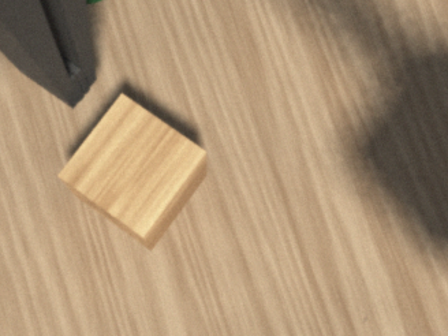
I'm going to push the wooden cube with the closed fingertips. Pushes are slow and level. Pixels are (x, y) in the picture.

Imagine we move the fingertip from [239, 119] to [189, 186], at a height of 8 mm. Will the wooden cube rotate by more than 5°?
Yes
